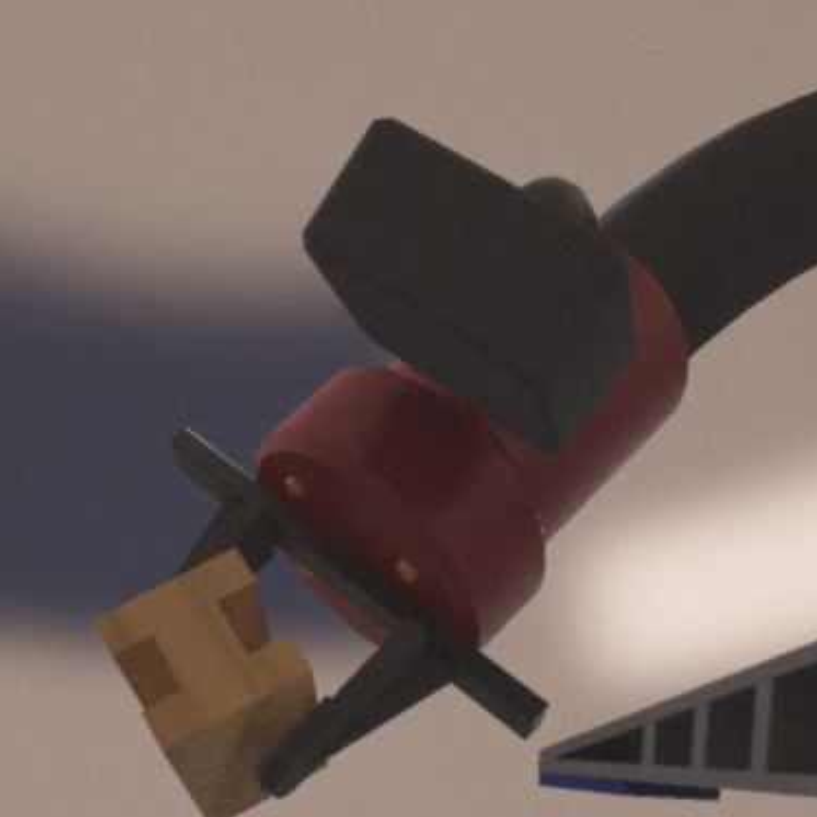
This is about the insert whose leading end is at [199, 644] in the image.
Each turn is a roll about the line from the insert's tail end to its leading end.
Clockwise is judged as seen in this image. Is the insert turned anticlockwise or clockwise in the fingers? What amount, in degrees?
clockwise, 18°

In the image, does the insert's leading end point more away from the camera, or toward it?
toward

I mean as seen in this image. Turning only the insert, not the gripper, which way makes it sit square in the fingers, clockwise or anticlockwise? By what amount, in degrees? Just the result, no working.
anticlockwise, 18°

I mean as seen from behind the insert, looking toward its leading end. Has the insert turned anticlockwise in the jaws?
yes

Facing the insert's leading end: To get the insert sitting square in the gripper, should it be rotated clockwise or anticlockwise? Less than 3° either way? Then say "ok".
anticlockwise
